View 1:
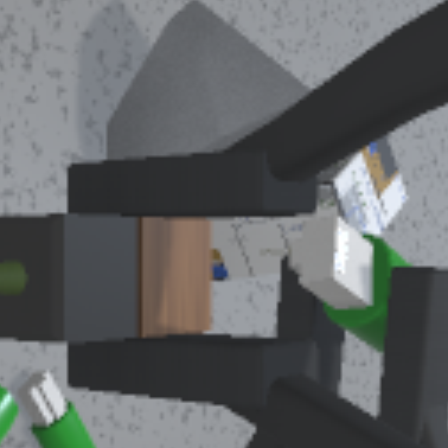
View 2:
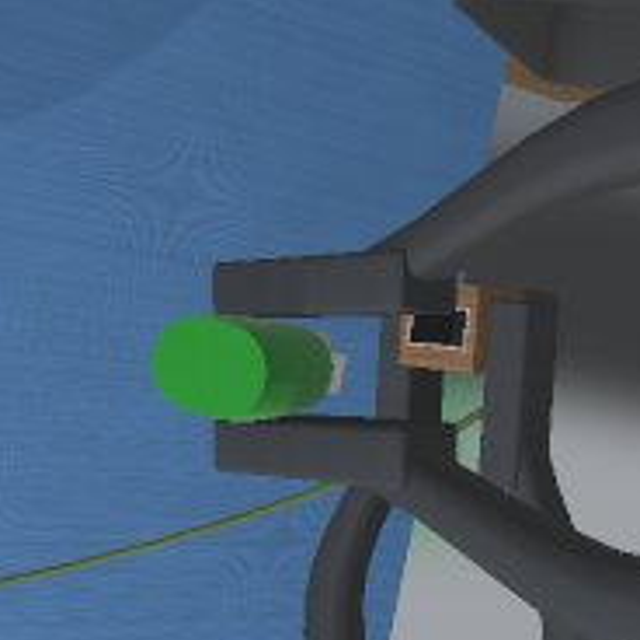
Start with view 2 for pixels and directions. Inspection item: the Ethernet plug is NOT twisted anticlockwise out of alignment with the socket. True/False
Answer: True

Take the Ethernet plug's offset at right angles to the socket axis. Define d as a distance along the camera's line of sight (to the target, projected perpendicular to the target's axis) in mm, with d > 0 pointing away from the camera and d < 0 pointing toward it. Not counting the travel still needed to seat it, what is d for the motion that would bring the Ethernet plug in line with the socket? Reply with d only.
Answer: -4.8

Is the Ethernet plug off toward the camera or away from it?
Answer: away

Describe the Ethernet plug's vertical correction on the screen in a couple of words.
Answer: Move it up

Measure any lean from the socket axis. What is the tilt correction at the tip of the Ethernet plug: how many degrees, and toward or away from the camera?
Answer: 21° toward the camera

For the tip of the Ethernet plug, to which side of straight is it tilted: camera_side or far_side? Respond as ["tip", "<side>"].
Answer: ["tip", "far_side"]

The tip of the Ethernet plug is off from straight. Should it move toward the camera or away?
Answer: toward
